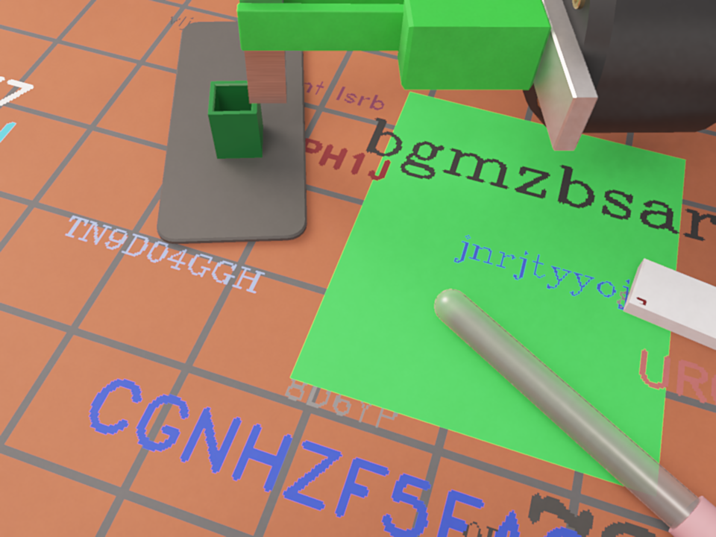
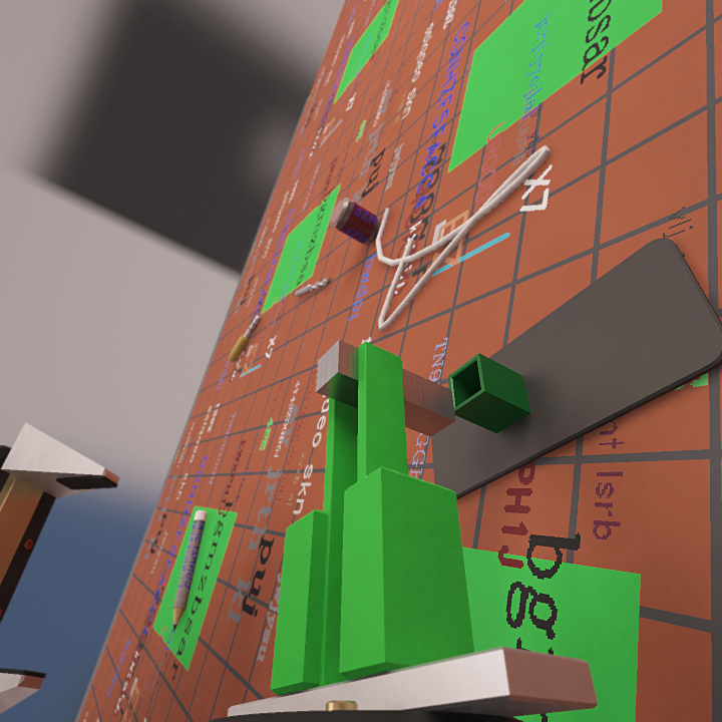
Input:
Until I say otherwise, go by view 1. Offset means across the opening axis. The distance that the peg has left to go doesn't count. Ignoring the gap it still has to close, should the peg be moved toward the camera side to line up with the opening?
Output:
No
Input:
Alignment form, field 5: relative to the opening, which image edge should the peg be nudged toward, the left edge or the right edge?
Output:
Left edge
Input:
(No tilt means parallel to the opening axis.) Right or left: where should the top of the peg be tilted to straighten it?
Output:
left
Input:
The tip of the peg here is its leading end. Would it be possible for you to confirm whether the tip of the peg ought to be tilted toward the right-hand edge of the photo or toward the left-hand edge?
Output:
It ought to be tilted toward the right-hand edge.
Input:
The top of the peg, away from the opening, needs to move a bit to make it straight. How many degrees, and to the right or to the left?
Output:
2° to the left
